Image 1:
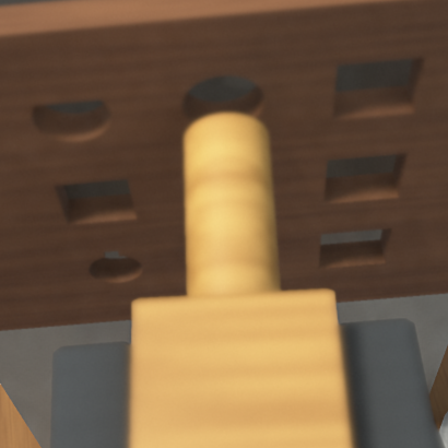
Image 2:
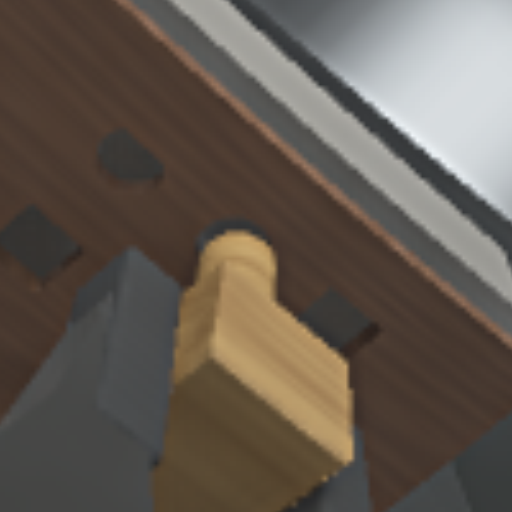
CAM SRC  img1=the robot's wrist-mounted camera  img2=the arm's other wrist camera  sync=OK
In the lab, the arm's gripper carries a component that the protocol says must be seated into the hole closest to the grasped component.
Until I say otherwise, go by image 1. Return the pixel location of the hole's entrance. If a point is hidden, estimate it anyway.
(223, 103)
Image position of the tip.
(226, 139)
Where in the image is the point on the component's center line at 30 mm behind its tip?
(239, 416)
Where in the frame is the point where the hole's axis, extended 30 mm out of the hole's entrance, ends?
(247, 358)
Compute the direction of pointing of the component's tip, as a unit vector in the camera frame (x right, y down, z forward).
[-0.02, -0.85, 0.53]
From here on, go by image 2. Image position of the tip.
(237, 266)
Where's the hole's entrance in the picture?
(233, 250)
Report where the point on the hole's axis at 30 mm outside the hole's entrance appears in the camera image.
(228, 380)
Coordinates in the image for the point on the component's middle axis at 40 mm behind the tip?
(212, 460)
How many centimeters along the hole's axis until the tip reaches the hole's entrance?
0.55 cm
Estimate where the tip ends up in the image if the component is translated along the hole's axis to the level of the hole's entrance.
(237, 246)
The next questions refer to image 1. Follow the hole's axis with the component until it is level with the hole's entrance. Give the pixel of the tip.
(222, 98)
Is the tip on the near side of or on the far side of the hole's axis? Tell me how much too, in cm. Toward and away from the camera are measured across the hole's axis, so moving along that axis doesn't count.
near side, 0.08 cm
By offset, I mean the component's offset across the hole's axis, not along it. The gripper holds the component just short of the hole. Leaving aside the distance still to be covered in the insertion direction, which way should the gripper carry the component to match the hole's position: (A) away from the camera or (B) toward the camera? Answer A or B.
A
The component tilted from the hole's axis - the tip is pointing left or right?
right
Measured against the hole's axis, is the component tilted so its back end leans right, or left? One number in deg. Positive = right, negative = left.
-2
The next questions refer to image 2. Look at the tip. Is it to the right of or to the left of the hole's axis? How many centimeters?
right, 0.05 cm
